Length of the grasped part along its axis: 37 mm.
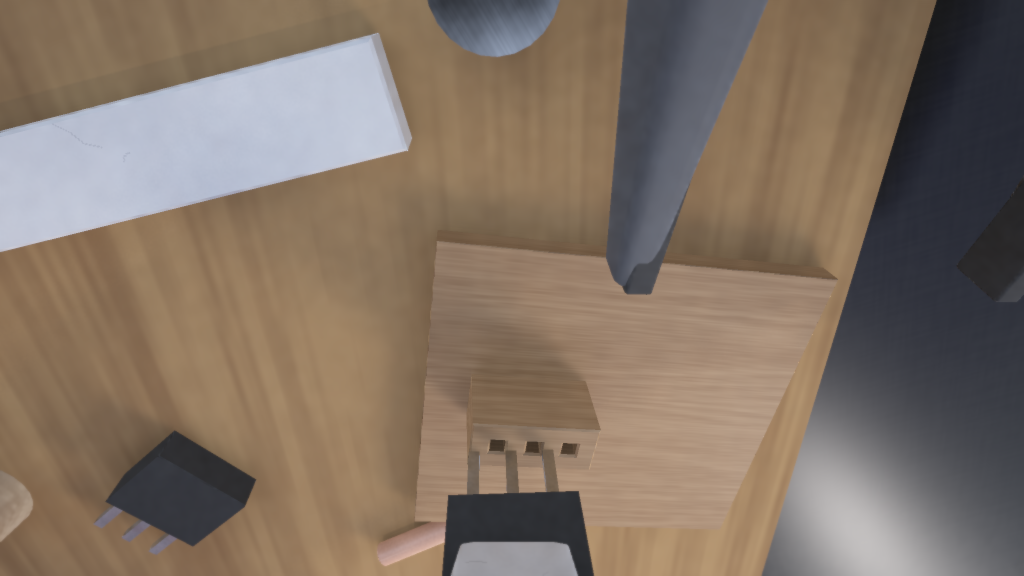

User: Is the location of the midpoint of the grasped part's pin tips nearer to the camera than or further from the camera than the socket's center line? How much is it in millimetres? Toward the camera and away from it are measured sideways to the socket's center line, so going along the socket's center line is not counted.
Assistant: Further, 0.3 mm

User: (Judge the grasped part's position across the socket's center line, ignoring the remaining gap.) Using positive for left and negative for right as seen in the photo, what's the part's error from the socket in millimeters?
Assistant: +5.1 mm

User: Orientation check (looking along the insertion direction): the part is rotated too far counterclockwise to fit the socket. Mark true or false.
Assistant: True

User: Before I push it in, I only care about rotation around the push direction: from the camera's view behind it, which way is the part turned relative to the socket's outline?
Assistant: Counterclockwise

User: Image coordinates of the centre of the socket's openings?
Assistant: (533, 448)

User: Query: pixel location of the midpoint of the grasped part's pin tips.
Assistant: (510, 454)

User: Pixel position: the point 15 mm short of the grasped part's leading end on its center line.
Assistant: (513, 512)

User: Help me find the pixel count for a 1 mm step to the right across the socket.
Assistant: 4.6

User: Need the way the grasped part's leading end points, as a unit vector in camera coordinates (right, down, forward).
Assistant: [-0.04, -0.48, 0.88]

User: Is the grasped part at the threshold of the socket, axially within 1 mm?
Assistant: Yes

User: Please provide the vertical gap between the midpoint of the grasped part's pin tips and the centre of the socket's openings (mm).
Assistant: 0.5 mm

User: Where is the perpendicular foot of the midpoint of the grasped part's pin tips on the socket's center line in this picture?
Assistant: (533, 450)

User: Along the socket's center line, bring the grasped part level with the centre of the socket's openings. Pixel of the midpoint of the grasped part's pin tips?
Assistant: (510, 452)

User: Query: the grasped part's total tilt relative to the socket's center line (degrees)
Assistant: 2°
